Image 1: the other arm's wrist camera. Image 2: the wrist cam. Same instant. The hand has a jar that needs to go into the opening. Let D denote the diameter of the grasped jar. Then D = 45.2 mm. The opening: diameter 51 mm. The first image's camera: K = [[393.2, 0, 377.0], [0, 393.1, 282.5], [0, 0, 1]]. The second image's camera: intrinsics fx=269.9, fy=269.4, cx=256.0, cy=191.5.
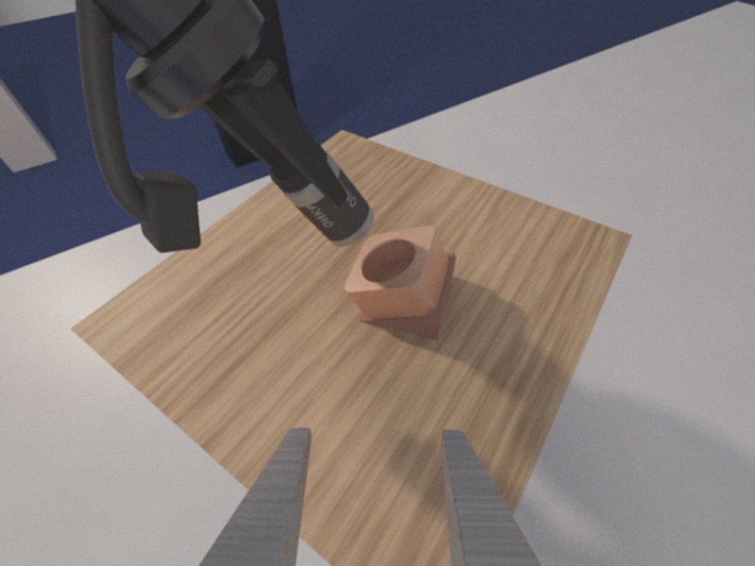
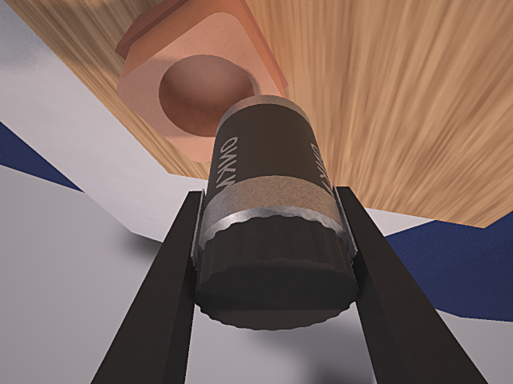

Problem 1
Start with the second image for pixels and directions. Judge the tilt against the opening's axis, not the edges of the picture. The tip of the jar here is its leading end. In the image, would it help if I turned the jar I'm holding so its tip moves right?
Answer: No
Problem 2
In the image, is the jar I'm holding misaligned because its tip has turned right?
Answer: Yes
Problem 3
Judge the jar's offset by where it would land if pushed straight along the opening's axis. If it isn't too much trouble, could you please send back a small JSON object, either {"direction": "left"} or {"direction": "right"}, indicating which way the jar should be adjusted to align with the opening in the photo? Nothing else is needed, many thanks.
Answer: {"direction": "left"}
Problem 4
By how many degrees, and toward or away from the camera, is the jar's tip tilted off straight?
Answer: 10 degrees, away from the camera.
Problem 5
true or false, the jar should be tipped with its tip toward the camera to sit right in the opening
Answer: true
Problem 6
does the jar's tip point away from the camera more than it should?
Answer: yes
